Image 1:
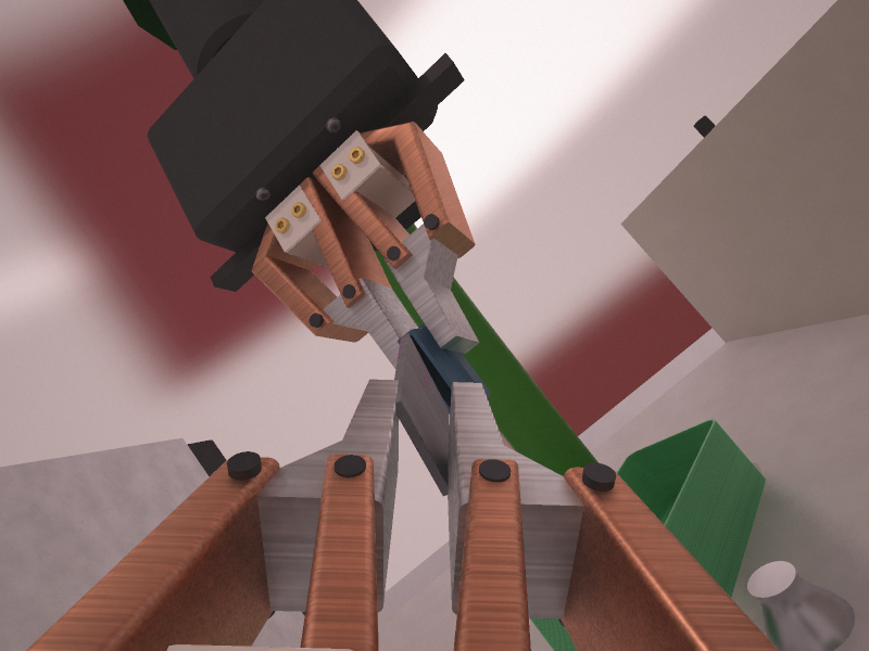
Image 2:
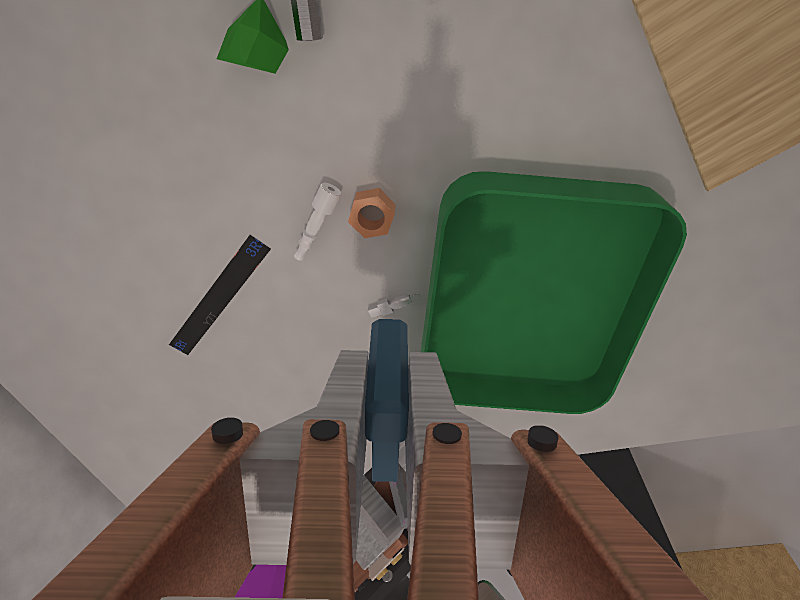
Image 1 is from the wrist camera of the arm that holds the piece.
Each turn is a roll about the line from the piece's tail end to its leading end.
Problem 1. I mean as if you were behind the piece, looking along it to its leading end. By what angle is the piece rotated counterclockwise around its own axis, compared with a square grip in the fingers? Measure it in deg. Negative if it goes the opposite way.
+26.8
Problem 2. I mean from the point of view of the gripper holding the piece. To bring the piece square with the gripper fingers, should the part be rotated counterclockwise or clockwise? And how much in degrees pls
26.8° clockwise
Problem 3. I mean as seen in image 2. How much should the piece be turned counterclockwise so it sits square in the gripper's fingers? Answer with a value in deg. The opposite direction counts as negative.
+26.8
